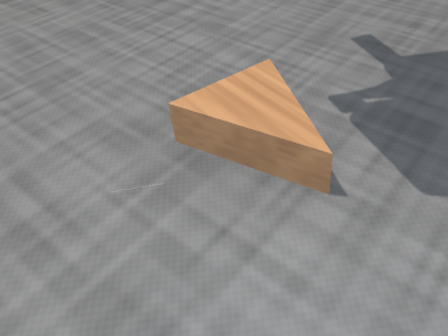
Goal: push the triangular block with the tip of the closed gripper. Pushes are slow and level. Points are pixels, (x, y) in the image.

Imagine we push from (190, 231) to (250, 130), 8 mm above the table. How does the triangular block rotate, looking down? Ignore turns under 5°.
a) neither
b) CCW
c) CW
a
